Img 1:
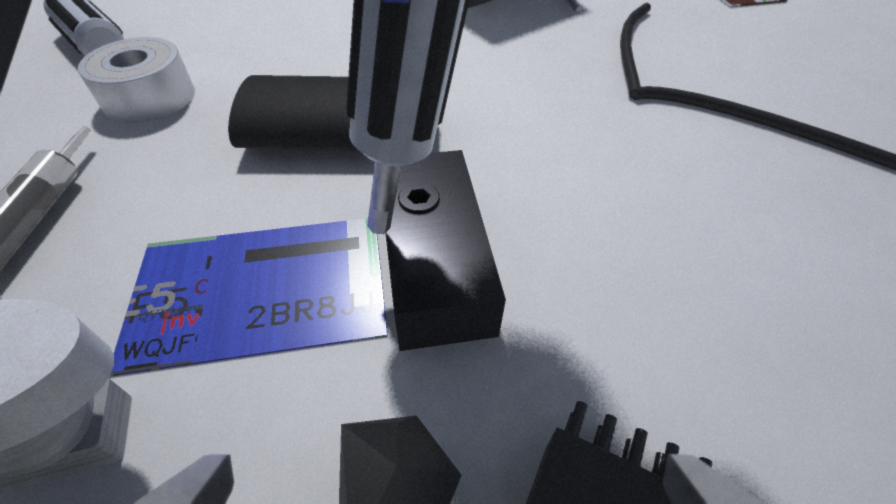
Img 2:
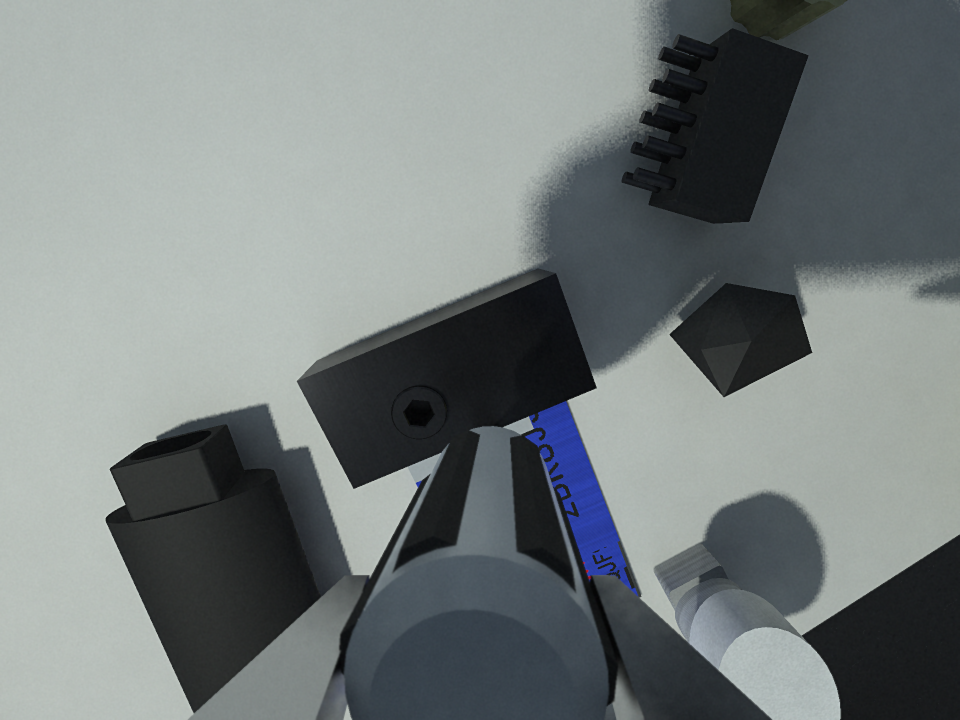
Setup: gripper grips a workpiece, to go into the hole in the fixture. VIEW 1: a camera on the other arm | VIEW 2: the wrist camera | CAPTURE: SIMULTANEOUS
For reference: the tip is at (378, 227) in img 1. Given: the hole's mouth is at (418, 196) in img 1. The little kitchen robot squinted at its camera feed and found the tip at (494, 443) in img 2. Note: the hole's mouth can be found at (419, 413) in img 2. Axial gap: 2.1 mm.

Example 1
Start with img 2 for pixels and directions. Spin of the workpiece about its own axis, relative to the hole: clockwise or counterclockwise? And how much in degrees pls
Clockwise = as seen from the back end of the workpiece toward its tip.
5° clockwise

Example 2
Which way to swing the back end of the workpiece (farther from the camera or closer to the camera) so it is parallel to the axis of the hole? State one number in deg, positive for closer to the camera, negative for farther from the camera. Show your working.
Tip at (494, 443)
50 mm back along its center line: (488, 516)
If it were straight, that would be at (530, 565)
The difference has a component of 50.0 px closer to the camera
At about 5.39 px/mm, that's 50.0 / 5.39 = 9.3 mm
Its back end leans asin(9.3 / 50) = 11° that way, so its tip points farther from the camera
Answer: -11

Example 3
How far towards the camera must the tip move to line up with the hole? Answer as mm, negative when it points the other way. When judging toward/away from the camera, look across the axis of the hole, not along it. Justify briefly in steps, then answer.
Img 2: tip at (494, 443), hole at (419, 413)
Img 1: tip at (378, 227), hole at (418, 196)
Let g be the gap along the axis, d the offset away from img 2's camera, and s the offset to the right in img 2
s ≈ 18.3 mm
In img 2 it looks 6.5 mm out along the axis: 0.34 g + 0.92 d - 0.2 s = 6.5
In img 1 it looks -9.6 mm out along the axis: 0.73 g + 0.13 d - 0.68 s = -9.6
Solving: g = 2.1 mm, d = 10.3 mm
Answer: 10.3
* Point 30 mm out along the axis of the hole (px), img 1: (415, 123)
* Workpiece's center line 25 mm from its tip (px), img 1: (388, 163)
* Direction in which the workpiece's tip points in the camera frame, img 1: [-0.21, 0.70, 0.68]
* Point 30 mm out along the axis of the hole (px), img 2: (415, 465)
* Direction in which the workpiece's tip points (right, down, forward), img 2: [0.05, -0.07, 1.00]
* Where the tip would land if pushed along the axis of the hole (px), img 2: (493, 440)
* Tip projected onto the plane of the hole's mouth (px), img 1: (379, 232)
